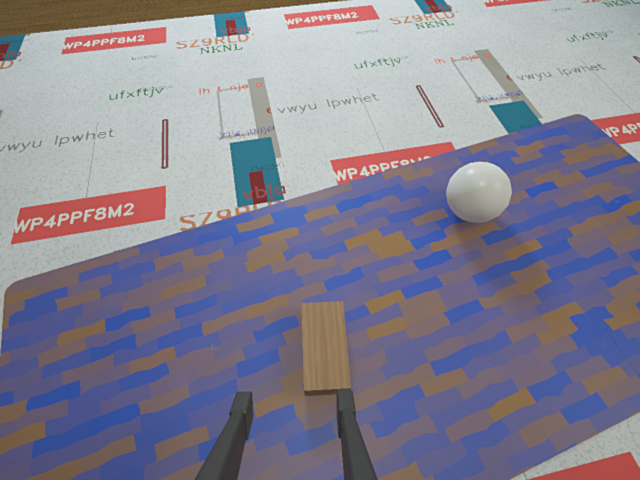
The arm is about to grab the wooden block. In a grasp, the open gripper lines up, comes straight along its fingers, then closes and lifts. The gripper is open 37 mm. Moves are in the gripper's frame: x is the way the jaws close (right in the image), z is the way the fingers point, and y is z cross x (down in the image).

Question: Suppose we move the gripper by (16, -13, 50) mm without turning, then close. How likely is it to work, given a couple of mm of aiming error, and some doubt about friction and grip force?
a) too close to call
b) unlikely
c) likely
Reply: b

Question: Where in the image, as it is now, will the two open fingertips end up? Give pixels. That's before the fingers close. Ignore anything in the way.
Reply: (294, 327) and (360, 326)
